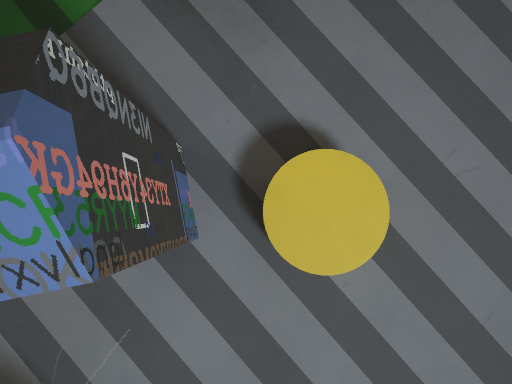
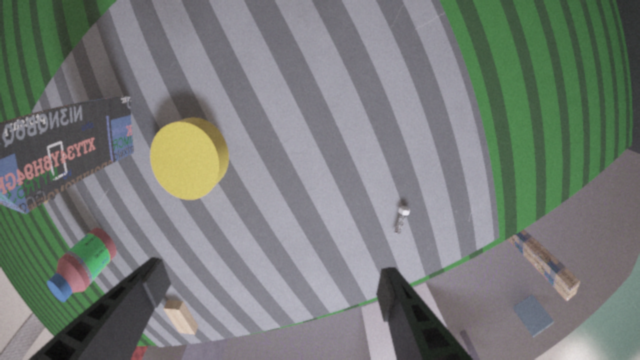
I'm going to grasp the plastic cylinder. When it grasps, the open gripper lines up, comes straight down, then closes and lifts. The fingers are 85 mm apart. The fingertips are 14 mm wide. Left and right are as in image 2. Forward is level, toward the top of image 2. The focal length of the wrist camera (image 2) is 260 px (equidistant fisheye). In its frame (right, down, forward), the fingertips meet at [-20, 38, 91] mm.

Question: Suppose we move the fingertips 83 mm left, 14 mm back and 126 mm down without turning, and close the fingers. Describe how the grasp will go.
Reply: It slips out as the fingers close.

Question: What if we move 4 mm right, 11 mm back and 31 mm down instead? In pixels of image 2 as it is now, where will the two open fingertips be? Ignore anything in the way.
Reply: [205, 252] and [370, 256]

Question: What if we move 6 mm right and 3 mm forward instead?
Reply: [177, 267] and [394, 274]

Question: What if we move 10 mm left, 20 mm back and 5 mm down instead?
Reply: [167, 294] and [347, 307]

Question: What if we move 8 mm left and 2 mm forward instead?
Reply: [150, 266] and [357, 279]

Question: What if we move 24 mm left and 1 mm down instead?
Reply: [127, 262] and [315, 281]

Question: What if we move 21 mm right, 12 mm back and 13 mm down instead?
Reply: [227, 277] and [413, 277]

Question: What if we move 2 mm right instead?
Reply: [170, 271] and [382, 280]
